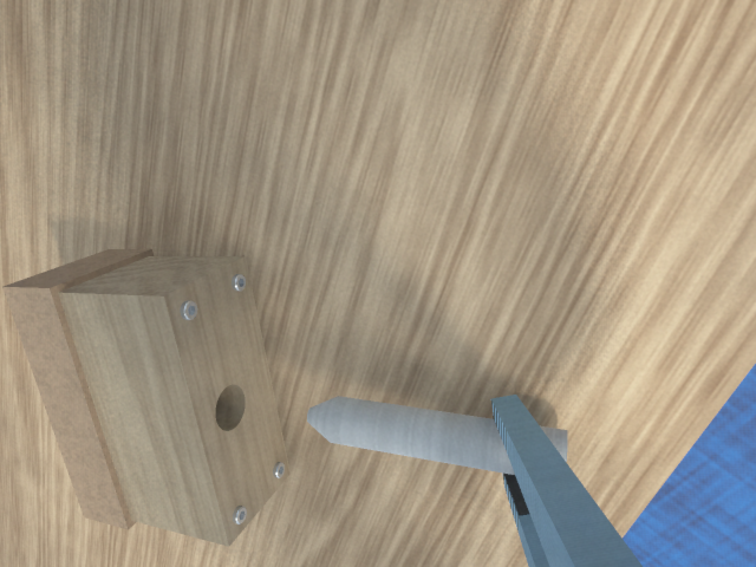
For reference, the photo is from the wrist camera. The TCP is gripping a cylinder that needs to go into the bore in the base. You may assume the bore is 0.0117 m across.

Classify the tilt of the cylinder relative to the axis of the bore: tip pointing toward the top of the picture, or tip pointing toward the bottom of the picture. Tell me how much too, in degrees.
up, 1°
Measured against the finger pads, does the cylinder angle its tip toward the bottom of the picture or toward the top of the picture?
up
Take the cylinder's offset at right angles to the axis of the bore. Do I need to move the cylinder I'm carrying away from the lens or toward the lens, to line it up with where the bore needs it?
I need to move it toward the lens.
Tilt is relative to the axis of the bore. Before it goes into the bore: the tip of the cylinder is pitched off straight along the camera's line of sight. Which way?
Toward the lens
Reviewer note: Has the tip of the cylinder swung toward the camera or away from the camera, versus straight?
The tip has swung 8° toward the camera.
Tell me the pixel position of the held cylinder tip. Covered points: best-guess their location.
(310, 415)
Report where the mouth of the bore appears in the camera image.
(230, 407)
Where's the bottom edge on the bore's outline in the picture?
(226, 431)
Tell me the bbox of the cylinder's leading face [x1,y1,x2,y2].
[306, 407, 313, 422]
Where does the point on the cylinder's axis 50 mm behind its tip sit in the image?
(516, 448)
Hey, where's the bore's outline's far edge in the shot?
(244, 409)
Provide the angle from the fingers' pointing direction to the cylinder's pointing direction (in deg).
73°
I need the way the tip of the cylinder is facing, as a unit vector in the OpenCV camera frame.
[-0.95, -0.08, 0.29]
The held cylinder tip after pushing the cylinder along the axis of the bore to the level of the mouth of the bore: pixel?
(242, 405)
